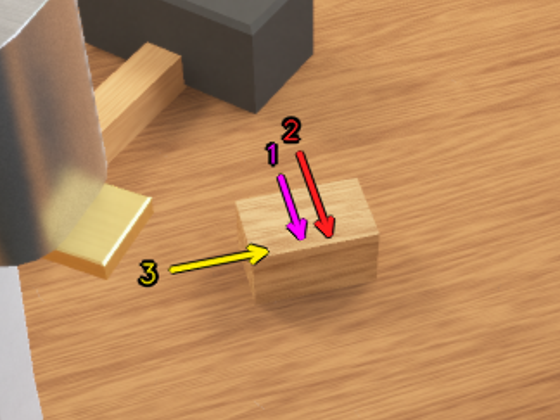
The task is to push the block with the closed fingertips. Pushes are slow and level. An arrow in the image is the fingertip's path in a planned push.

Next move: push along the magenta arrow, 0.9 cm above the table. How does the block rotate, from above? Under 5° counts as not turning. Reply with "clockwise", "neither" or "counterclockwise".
neither
